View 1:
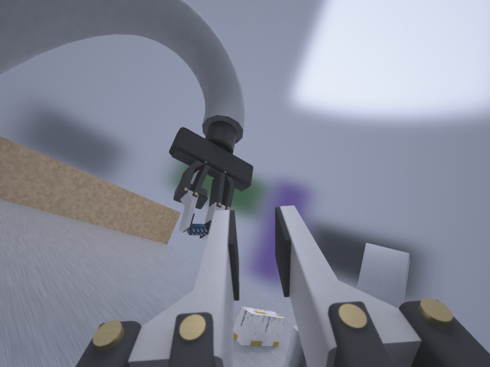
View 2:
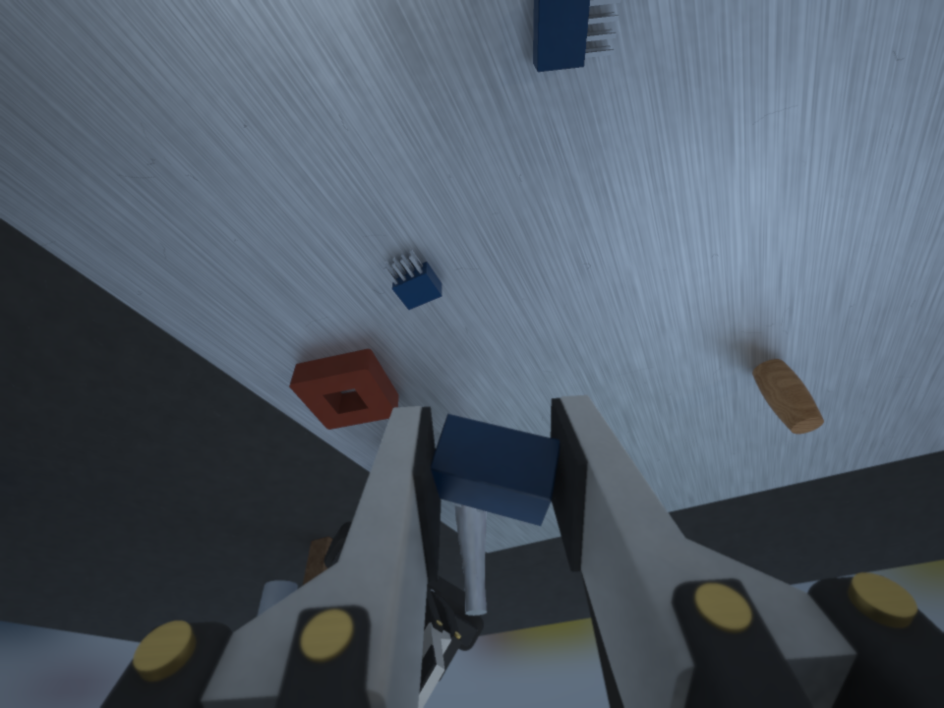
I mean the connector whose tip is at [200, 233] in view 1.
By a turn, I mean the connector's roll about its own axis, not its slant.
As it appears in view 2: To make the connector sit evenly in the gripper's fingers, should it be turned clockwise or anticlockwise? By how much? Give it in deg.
18.7° anticlockwise
